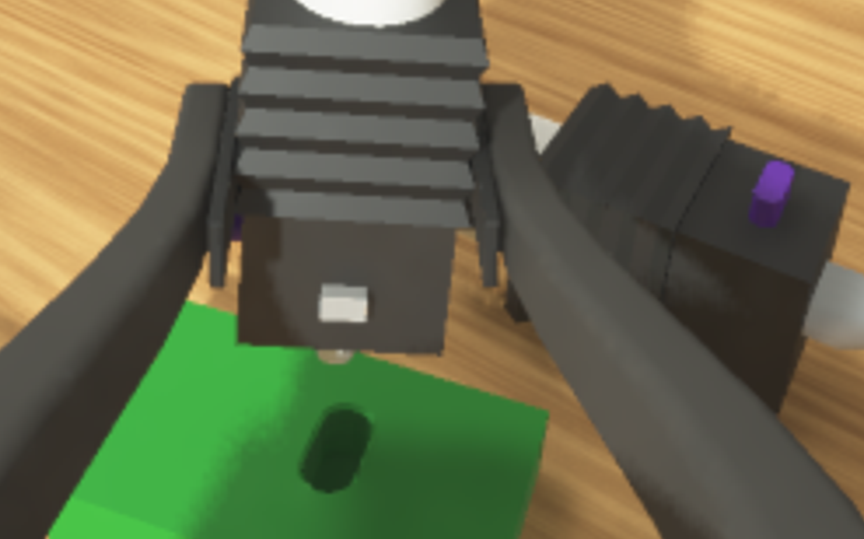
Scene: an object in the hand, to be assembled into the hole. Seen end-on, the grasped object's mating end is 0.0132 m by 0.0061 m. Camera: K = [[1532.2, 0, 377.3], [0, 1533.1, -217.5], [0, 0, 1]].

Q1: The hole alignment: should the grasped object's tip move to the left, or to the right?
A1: Right

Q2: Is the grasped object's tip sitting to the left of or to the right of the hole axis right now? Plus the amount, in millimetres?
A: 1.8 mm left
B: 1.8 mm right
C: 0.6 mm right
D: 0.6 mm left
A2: A

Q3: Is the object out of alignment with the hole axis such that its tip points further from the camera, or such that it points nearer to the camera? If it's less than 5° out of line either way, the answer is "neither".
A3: neither

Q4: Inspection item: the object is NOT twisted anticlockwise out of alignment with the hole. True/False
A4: False

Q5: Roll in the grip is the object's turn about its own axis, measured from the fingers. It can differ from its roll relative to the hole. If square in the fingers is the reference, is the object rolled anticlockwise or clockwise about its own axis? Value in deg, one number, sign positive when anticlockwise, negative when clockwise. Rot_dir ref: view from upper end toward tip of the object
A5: 0

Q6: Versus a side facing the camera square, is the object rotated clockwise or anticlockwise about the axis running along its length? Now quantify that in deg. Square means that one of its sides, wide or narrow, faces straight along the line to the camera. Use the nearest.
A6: Anticlockwise, 3°
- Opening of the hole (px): (338, 446)
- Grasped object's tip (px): (335, 336)
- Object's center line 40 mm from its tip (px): (361, 34)
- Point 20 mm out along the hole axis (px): (352, 316)
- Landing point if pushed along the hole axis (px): (323, 445)
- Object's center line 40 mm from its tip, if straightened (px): (365, 44)
